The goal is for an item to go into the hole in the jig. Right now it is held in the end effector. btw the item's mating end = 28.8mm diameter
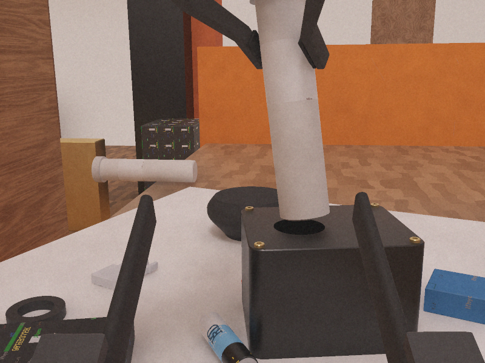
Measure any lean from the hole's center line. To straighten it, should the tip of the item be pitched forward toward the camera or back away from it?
The tip should be pitched back away from the camera.
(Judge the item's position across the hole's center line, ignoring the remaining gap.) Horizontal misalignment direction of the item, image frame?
right
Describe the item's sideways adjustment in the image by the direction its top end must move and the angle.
Right, 7°
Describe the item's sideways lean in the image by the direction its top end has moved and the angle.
Left, 7°
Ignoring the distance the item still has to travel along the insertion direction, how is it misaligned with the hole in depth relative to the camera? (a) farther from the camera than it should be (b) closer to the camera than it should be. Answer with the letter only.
a
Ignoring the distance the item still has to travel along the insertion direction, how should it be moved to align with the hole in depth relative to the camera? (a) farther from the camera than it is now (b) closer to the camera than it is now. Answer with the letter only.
b
